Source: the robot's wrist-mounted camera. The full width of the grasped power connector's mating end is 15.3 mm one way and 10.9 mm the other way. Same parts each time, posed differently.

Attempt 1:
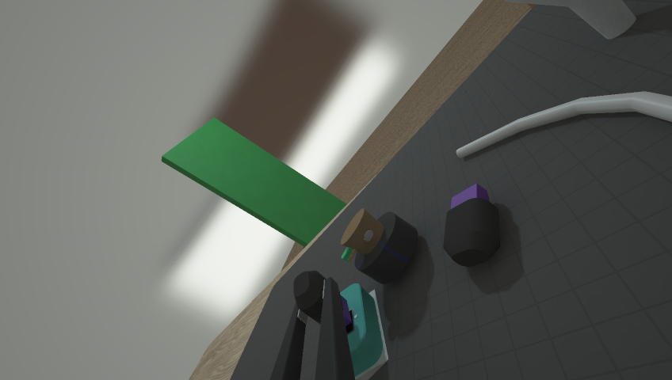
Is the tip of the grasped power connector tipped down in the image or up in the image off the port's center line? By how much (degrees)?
3° up

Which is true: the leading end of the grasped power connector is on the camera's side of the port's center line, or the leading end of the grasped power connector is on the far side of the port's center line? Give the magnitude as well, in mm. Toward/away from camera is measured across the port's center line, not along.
4.4 mm to the far side

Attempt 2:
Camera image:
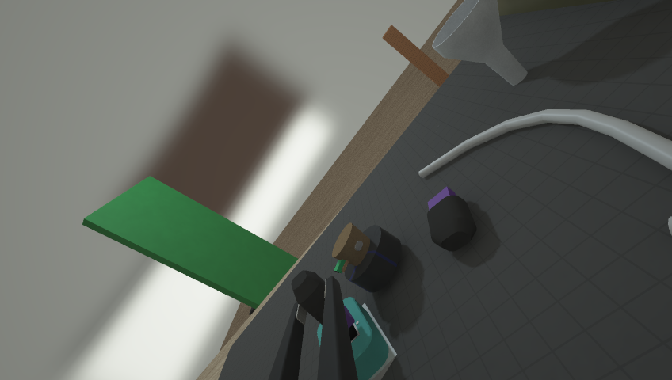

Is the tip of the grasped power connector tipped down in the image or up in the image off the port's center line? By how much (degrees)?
0°

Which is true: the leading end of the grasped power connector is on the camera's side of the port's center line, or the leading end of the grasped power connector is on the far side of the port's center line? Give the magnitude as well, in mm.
3.8 mm to the camera's side

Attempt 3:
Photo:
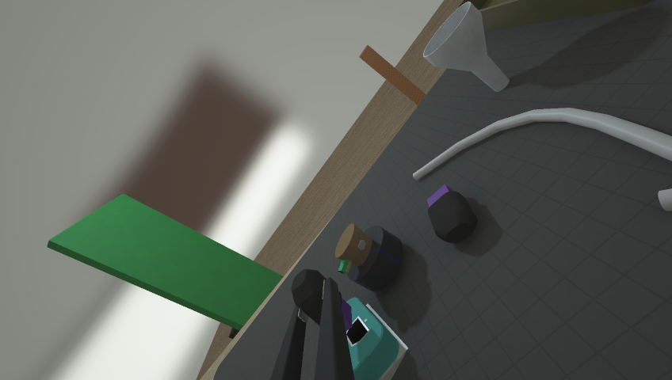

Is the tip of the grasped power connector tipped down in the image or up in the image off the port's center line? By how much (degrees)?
0°

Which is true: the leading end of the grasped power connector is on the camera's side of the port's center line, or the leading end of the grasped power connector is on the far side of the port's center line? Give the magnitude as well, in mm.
1.7 mm to the camera's side
